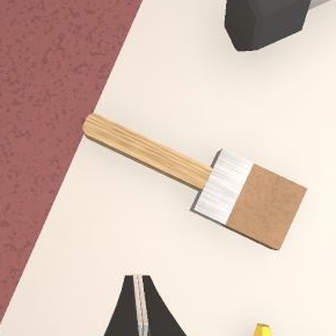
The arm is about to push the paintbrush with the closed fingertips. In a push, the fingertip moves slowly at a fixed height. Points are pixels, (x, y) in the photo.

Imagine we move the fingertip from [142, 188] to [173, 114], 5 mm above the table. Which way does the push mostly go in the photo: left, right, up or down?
up

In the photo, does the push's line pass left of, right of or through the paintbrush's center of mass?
Left of it

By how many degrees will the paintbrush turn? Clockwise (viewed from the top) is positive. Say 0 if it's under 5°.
31
